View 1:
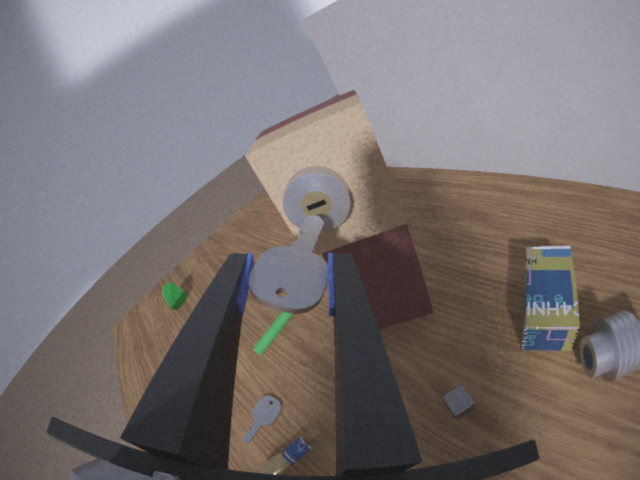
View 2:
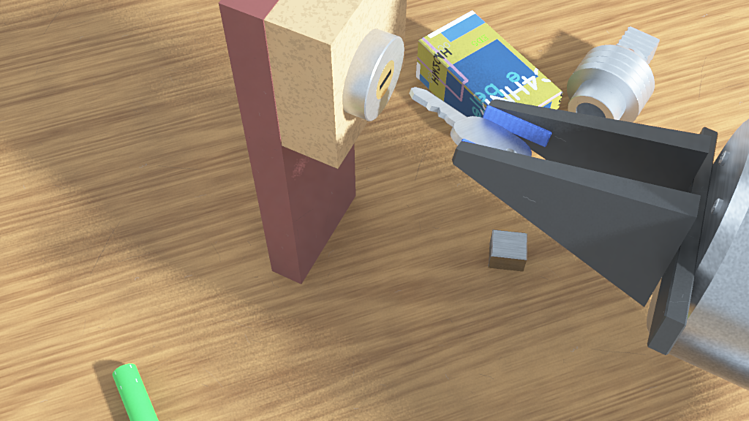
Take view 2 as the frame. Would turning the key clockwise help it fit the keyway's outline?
No.

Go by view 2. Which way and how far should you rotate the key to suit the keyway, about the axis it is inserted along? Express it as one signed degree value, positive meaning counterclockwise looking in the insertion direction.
+31°

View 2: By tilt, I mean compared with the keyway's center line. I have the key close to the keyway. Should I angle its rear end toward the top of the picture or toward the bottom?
Top

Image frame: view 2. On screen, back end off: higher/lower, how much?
Lower, 12°

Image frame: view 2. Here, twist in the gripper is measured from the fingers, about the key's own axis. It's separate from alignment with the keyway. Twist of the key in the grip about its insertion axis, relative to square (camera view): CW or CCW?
CW

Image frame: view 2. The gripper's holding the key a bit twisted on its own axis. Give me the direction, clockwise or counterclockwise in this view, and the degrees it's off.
Clockwise, 5°

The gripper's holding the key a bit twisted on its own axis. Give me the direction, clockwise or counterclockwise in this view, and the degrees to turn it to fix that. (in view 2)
Counterclockwise, 5°

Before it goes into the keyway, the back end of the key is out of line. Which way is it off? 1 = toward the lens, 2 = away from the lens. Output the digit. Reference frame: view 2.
1

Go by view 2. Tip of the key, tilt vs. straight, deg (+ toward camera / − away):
-9°
